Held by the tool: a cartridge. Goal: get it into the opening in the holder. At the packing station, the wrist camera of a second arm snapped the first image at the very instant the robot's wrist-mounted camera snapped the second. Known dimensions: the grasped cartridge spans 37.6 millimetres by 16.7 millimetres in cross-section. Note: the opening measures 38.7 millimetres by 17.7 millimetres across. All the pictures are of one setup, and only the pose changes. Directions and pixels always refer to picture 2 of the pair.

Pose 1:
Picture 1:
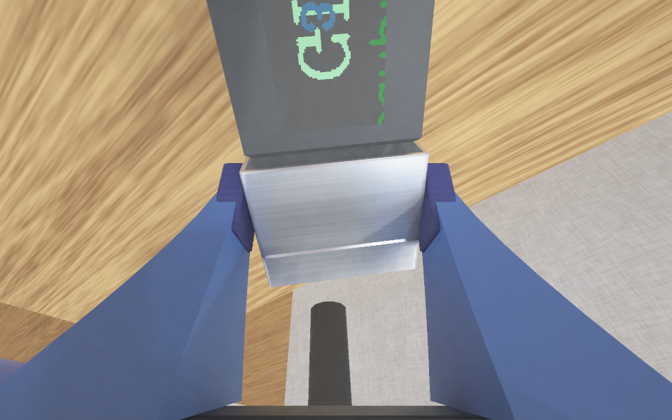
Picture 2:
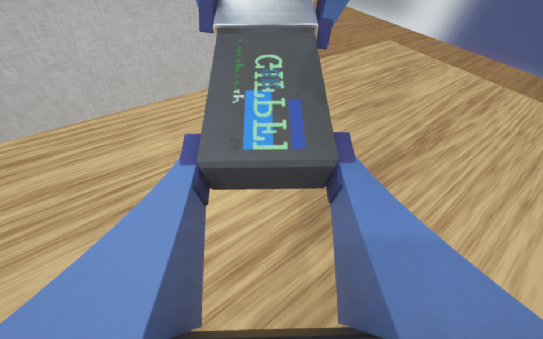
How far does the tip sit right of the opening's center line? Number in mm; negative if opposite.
0.0

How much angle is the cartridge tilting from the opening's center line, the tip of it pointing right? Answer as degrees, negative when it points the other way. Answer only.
0

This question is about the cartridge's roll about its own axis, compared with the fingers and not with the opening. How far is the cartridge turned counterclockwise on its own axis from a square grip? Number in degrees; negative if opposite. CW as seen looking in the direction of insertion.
0

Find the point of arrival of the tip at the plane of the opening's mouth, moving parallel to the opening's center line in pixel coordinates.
(266, 48)

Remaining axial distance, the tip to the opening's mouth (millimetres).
1.8 mm

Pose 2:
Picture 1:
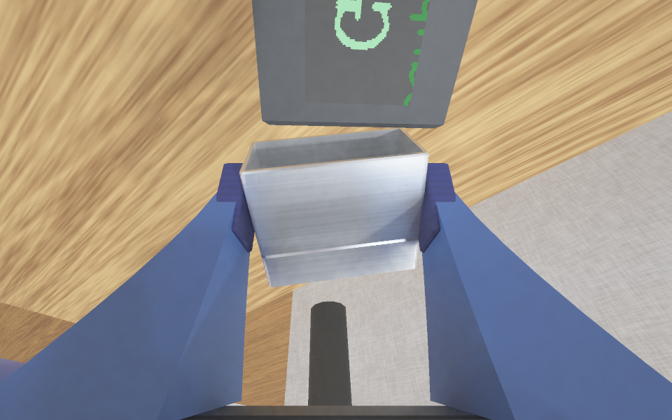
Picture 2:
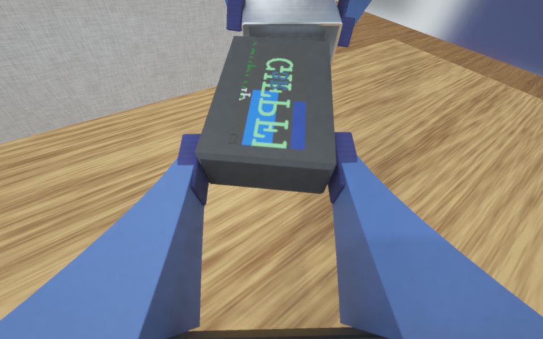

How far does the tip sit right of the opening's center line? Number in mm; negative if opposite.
-4.6

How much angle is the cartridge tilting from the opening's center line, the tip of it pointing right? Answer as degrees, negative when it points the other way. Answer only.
6

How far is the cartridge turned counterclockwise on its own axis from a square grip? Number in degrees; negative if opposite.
0

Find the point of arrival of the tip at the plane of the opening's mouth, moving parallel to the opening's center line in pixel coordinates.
(280, 46)

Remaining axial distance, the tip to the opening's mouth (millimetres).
6.7 mm

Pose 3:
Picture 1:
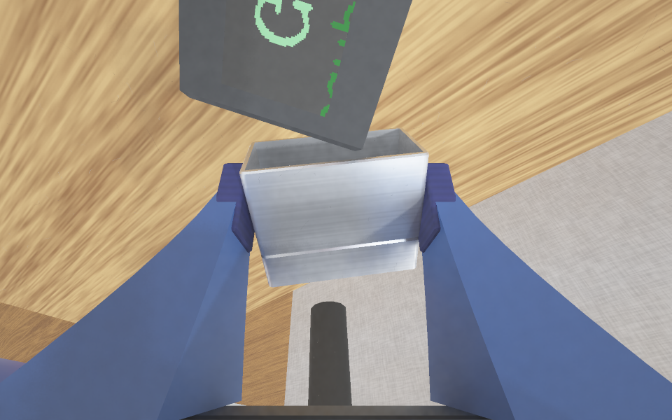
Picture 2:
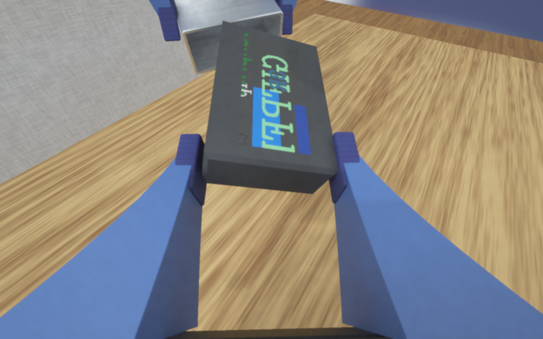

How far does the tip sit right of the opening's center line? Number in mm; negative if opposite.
9.7

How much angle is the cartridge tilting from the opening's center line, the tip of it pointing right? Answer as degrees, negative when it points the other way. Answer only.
17

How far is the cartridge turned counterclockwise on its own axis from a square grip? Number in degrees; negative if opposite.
-16

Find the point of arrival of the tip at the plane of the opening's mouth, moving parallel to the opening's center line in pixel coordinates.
(260, 39)

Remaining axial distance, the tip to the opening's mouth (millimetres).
8.0 mm
